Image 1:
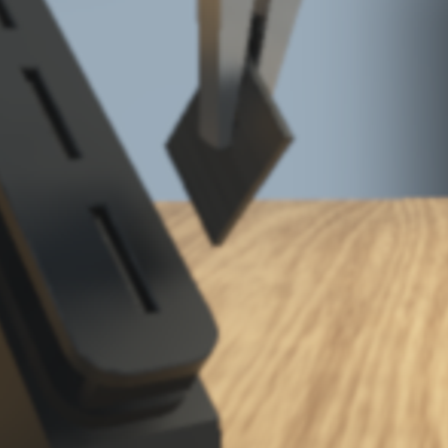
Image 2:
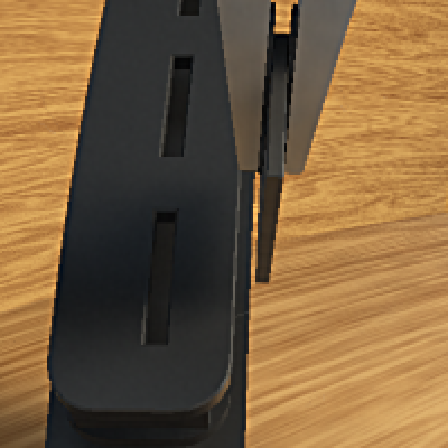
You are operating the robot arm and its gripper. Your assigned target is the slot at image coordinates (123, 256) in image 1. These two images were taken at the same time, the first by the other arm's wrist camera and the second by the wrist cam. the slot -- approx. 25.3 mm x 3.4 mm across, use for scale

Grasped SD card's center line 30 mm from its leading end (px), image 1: (256, 91)
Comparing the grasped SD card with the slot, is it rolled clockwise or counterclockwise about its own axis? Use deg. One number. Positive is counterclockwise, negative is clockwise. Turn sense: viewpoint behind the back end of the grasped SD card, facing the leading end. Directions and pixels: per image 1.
0
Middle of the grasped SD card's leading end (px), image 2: (264, 217)
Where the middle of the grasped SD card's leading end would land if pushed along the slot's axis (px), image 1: (181, 215)
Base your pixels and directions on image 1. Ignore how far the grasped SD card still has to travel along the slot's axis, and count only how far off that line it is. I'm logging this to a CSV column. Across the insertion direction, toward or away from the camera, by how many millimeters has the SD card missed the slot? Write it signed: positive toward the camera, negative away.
-17
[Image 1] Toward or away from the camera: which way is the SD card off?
Away from the camera
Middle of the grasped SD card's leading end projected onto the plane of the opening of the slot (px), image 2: (262, 235)
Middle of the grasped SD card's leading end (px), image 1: (191, 195)
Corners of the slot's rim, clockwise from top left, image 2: (155, 209), (175, 209), (165, 343), (143, 342)
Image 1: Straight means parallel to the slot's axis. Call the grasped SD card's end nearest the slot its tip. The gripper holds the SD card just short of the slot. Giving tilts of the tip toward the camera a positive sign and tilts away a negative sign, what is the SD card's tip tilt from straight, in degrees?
-4°
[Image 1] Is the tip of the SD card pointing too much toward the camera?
No
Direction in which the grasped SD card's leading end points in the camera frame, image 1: [-0.37, 0.62, 0.69]
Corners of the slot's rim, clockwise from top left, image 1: (89, 205), (105, 203), (159, 310), (142, 313)
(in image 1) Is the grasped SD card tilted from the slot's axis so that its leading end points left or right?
Left
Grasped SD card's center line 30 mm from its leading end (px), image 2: (277, 108)
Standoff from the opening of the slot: 6 mm
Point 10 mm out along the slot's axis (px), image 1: (140, 220)
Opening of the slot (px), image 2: (160, 273)
